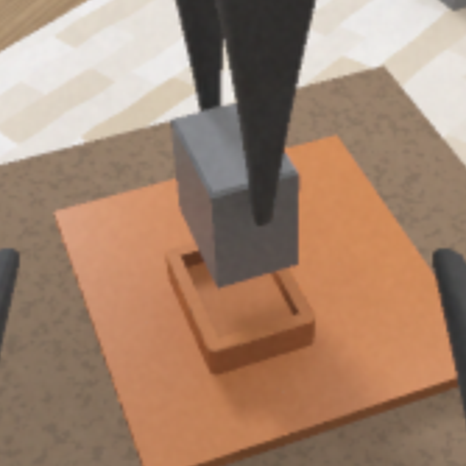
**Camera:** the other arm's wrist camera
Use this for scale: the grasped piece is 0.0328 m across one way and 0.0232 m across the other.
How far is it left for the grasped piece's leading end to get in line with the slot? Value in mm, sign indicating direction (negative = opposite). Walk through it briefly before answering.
Bottom at [237, 239], slot at [238, 283]
Gap along the axis ≈ 12.5 mm
Pushed straight in, it lands at [238, 269]
Its miss has a component of 1.3 px right
Scale that way ≈ 3.48 px/mm
Offset = 1.3 / 3.48 = 0.4 mm
So: 0.4
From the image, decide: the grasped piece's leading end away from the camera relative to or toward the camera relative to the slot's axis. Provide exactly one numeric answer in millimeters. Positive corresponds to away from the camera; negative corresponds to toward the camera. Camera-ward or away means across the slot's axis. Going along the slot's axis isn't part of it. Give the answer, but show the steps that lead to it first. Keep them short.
Bottom at [237, 239], slot at [238, 283]
Gap along the axis ≈ 12.5 mm
Pushed straight in, it lands at [238, 269]
Its miss has a component of 14.3 px away from the camera
Scale that way ≈ 2.57 px/mm
Offset = 14.3 / 2.57 = 5.6 mm
So: 5.6
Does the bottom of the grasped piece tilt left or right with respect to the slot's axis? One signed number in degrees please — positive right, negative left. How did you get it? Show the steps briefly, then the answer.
Bottom at [237, 239]
30 mm back along its center line: [233, 157]
If it were straight, that would be at [233, 157]
The difference has a component of 0.1 px left
At about 3.88 px/mm, that's 0.1 / 3.88 = 0.0 mm
Its top leans asin(0.0 / 30) = 0° that way
So: 0
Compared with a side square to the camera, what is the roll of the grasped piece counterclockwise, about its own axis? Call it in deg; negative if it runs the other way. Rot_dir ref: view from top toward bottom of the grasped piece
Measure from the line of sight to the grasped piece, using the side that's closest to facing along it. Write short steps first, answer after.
Across its bottom, its midline runs from [201, 249] to [272, 228]
Square to the camera, that would run from [199, 240] to [275, 237]
So it's rolled about 18° counterclockwise
So: 18
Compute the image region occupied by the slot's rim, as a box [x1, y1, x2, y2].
[180, 233, 299, 338]
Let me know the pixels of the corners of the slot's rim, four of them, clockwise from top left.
[180, 255], [256, 233], [299, 313], [218, 338]
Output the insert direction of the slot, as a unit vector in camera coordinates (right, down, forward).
[0.04, 0.68, 0.73]
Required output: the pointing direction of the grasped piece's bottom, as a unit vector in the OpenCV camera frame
[0.04, 0.68, 0.73]
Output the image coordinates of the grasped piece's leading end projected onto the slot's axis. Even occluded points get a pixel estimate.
[236, 253]
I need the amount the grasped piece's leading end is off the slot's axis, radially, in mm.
5.6 mm
